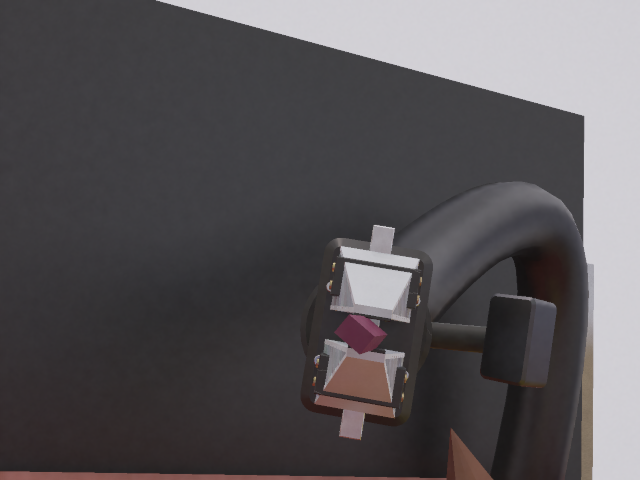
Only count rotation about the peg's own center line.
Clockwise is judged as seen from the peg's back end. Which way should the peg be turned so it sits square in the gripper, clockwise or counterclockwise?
Clockwise
